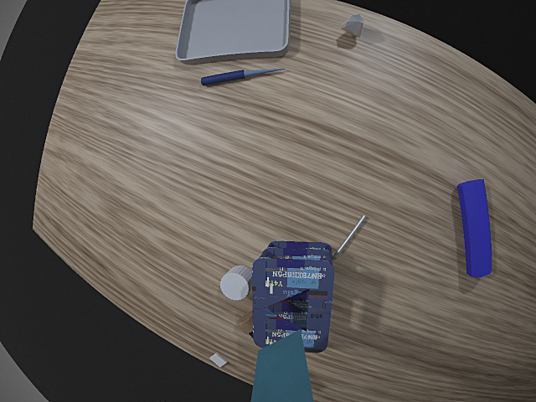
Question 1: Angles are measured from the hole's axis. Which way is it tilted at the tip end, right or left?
left

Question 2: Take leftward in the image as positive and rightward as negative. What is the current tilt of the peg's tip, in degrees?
8.5°

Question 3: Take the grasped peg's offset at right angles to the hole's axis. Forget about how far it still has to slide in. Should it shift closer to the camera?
Yes

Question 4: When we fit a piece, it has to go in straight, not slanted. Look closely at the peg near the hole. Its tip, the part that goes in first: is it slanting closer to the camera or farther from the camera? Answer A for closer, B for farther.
B

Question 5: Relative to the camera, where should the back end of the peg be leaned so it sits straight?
Away from the camera

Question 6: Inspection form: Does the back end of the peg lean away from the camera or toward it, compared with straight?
The back end leans 7.1° toward the camera.
